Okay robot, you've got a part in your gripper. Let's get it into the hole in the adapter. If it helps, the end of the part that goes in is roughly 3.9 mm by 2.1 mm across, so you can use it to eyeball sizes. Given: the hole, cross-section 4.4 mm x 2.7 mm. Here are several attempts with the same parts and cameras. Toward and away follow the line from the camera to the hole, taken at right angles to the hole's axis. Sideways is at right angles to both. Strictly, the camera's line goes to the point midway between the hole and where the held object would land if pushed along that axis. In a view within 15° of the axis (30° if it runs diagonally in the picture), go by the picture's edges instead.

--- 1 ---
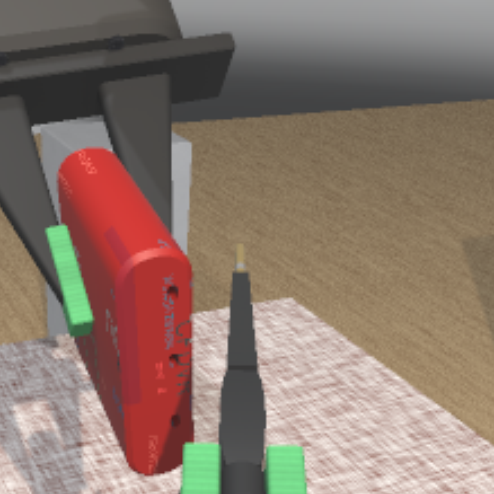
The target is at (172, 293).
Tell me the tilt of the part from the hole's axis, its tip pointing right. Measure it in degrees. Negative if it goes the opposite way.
19
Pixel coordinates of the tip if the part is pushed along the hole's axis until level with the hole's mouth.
(235, 245)

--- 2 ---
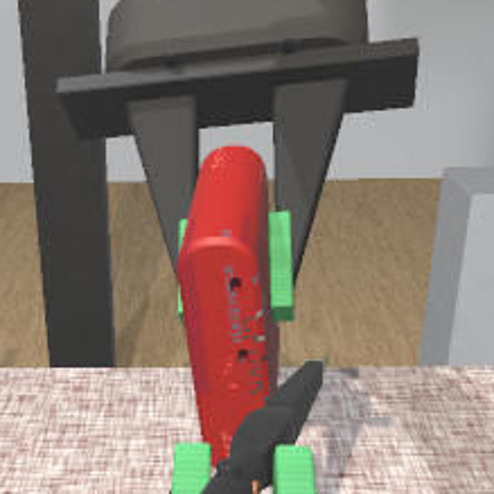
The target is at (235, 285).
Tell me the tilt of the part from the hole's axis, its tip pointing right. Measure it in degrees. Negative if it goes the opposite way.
12
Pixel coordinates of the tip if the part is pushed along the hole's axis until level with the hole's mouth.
(325, 353)

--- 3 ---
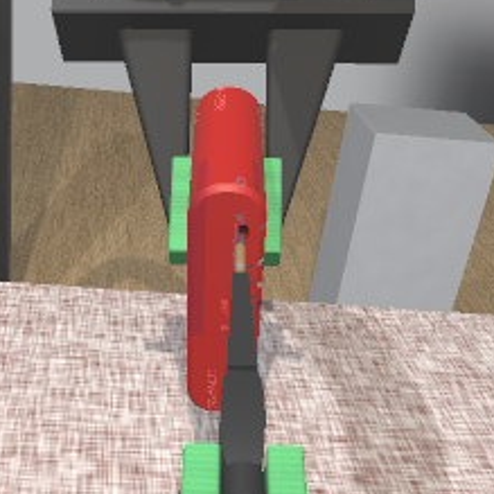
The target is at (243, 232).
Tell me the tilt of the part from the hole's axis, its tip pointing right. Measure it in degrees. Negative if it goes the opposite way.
0
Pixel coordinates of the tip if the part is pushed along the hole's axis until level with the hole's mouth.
(239, 226)

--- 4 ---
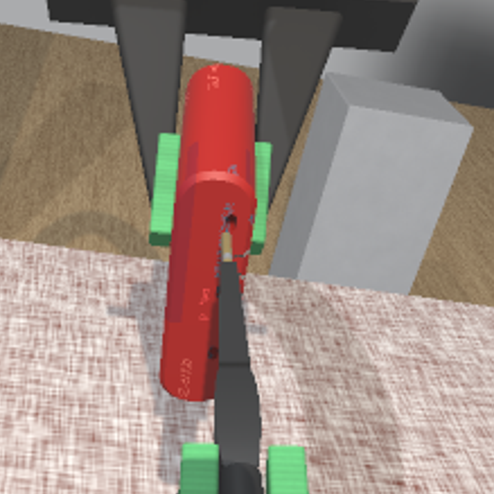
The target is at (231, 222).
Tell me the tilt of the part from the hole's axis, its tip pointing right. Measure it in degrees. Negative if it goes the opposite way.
-2
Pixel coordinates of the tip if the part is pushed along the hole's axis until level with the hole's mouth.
(226, 225)

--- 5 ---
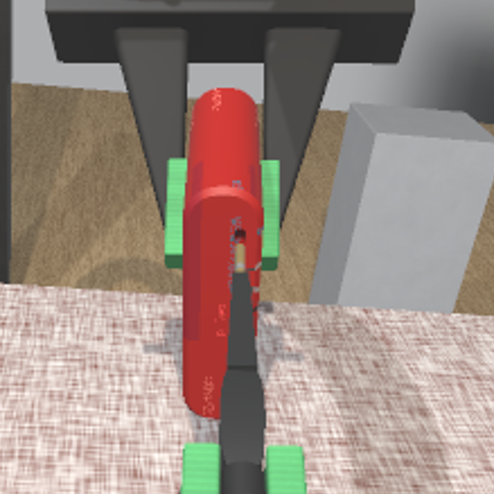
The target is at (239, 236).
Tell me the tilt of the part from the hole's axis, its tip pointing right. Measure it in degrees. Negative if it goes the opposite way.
0
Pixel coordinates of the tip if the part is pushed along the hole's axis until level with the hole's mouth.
(239, 236)
